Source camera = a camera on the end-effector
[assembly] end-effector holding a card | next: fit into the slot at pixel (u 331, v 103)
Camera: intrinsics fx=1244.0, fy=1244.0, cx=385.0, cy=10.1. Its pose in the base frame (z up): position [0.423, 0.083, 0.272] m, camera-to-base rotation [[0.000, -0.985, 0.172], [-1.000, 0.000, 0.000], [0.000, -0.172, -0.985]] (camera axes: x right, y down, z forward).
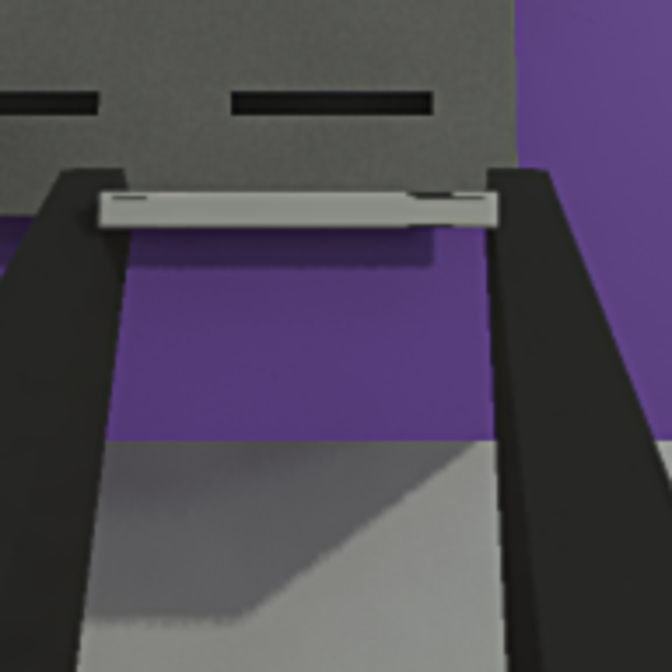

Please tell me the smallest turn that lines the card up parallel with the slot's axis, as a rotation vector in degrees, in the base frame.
[0, 0, 0]
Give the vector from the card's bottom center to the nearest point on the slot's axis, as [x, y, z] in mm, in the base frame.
[13.9, 1.3, 0.0]
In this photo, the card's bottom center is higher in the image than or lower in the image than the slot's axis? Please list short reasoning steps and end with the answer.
Bottom at x=323, y=215, slot at x=331, y=103
Gap along the axis ≈ 43.6 mm
Pushed straight in, it lands at x=341, y=218
Its miss has a component of 115.7 px down in the image
Scale that way ≈ 8.31 px/mm
Offset = 115.7 / 8.31 = 13.9 mm
So: Lower
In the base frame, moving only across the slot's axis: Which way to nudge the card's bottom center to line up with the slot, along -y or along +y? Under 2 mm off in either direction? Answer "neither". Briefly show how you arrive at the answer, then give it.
Move right ≈ -1.3 mm, along [0.00, -1.00, 0.00]
Move down in the image ≈ -13.9 mm, along [-1.00, 0.00, 0.00]
y: -1.3 × -1.0 + -13.9 × 0.0 = 1.3 mm
So: neither
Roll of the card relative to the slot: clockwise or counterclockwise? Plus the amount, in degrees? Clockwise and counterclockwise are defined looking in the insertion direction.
0°
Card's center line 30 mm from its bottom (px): x=300, y=210
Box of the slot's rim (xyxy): [229, 91, 433, 115]
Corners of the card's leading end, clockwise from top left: x=183, y=202, x=464, y=202, x=464, y=227, x=183, y=227
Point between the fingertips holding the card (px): x=306, y=189
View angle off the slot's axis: 6°
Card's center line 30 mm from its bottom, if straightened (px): x=300, y=210
